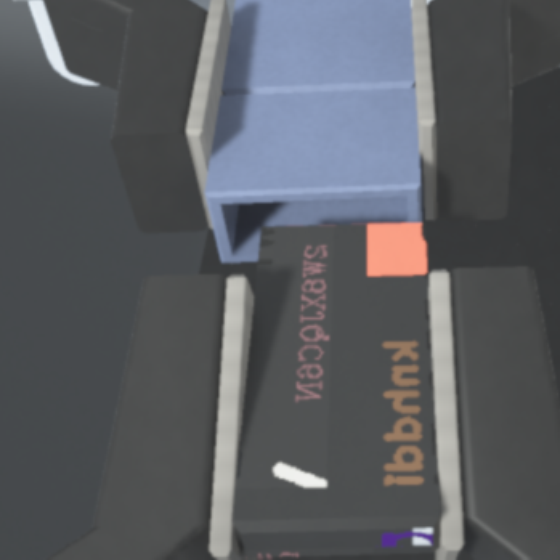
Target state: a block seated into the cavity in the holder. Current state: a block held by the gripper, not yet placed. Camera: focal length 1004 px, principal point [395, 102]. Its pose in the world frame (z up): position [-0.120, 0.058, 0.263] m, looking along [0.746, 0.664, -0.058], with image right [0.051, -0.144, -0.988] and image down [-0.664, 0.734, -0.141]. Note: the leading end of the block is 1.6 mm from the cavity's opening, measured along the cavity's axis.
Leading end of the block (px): [344, 238]
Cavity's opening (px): [317, 227]
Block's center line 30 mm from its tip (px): [338, 512]
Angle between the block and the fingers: 16.6°
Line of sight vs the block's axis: 50.0°
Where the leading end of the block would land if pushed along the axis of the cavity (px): [344, 226]

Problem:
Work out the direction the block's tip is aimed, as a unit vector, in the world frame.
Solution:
[1.00, 0.00, 0.07]

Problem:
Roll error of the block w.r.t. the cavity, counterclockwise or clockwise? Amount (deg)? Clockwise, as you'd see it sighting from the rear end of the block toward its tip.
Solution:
Clockwise, 1.3°

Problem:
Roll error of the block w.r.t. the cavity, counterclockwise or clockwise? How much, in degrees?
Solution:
Clockwise, 1.3°

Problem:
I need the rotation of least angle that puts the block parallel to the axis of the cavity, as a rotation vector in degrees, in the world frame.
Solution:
[0, 0, 0]

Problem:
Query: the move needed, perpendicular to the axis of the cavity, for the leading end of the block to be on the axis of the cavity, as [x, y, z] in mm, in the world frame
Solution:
[-0.2, 0.4, 2.9]
